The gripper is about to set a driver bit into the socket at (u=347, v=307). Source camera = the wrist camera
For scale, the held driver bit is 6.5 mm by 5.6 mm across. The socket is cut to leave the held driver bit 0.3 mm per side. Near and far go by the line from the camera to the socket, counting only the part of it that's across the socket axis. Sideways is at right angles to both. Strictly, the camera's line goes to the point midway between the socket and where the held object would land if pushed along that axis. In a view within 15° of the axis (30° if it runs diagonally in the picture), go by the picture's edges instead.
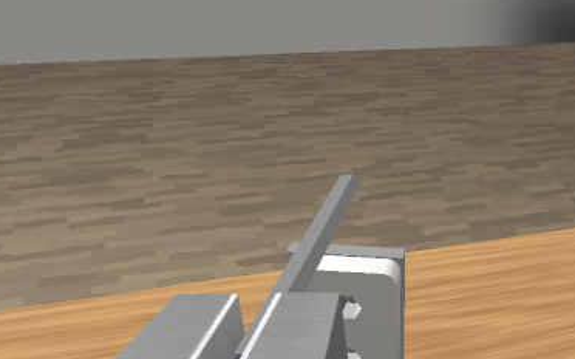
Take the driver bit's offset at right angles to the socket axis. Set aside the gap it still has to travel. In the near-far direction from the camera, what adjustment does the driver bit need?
Move it farther from the camera.
